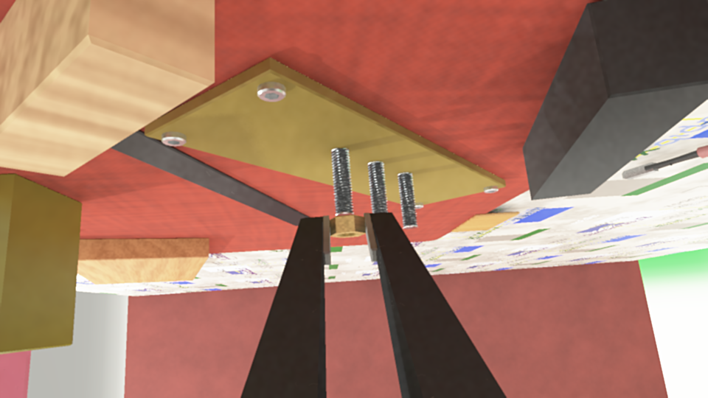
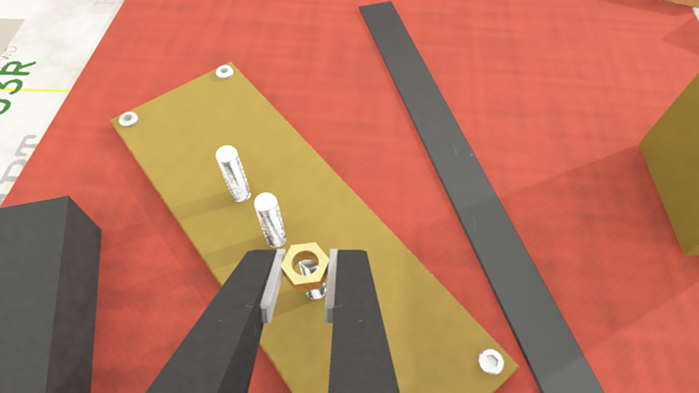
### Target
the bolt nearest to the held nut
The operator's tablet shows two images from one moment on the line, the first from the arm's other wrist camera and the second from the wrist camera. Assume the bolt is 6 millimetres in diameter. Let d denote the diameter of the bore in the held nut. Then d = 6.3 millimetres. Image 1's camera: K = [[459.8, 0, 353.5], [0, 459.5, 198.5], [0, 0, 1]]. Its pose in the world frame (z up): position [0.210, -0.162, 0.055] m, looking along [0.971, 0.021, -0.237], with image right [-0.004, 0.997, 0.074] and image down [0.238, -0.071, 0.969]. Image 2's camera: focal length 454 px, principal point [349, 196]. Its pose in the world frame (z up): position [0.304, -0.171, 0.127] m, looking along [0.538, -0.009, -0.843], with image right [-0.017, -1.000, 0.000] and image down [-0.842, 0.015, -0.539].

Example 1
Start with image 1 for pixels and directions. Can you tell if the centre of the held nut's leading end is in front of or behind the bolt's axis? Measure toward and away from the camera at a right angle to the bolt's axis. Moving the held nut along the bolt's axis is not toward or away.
in front

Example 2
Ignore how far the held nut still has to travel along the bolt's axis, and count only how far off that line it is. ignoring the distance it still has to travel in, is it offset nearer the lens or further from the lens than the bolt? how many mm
nearer the lens, 5 mm

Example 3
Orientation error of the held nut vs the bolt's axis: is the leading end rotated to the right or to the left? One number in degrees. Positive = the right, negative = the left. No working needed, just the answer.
0
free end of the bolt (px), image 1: [344, 215]
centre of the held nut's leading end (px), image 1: [346, 218]
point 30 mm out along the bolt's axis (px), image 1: [351, 313]
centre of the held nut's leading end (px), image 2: [306, 271]
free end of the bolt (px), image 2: [310, 257]
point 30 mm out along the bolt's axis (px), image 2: [299, 189]
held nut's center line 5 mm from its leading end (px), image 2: [305, 263]
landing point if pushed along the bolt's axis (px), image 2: [307, 275]
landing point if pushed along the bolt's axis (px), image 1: [346, 211]
